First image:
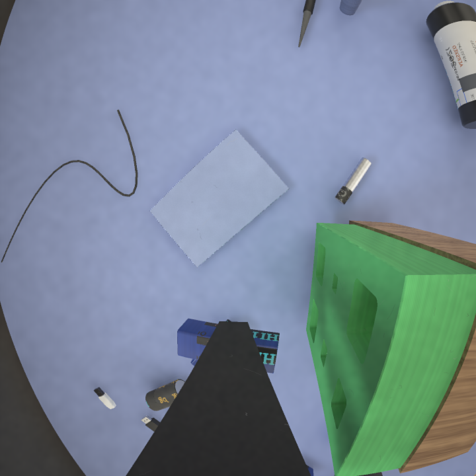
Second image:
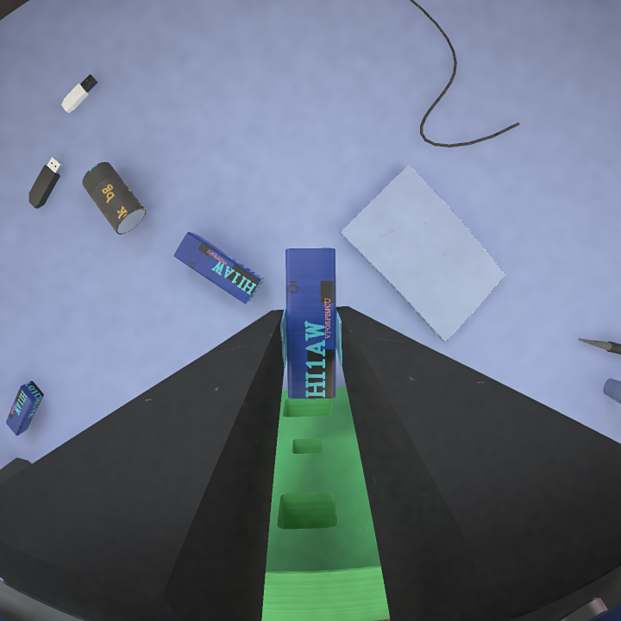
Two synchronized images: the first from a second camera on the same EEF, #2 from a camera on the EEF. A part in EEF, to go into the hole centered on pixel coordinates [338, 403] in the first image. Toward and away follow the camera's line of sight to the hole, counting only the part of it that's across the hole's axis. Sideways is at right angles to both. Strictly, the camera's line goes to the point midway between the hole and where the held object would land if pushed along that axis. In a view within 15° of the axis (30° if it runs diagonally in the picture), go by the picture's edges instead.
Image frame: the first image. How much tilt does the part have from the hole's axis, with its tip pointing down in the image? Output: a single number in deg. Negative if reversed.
+4.7

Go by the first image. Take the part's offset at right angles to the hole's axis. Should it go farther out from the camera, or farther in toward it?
Farther in toward the camera, 29 mm.

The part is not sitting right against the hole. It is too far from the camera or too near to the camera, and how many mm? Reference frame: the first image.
Too far from the camera, by 29 mm.

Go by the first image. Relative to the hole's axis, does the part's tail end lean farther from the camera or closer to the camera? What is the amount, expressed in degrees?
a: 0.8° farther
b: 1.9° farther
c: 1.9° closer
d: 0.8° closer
b

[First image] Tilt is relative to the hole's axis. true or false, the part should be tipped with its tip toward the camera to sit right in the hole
false

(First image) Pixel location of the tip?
(276, 352)

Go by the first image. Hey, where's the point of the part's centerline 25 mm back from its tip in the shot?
(234, 346)

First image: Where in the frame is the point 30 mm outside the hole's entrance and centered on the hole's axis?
(274, 403)

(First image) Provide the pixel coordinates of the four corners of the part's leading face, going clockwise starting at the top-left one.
(279, 331), (277, 348), (273, 375), (275, 357)

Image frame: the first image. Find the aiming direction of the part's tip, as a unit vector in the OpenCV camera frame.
[0.98, 0.10, -0.20]

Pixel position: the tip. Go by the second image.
(311, 391)

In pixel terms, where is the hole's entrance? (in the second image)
(307, 509)

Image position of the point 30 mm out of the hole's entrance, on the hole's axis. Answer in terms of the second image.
(302, 436)

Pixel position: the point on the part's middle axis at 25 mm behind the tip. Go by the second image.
(311, 331)

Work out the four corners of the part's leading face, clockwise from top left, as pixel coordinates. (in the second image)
(290, 385), (332, 385), (336, 398), (287, 399)

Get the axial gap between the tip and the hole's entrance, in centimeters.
2.9

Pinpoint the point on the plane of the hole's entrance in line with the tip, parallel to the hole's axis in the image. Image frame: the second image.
(314, 452)

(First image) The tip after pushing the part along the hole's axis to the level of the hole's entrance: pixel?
(326, 353)

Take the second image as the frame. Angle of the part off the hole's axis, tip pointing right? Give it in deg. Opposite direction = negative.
-2.6

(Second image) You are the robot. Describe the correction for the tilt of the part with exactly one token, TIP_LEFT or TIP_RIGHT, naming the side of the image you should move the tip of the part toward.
TIP_RIGHT
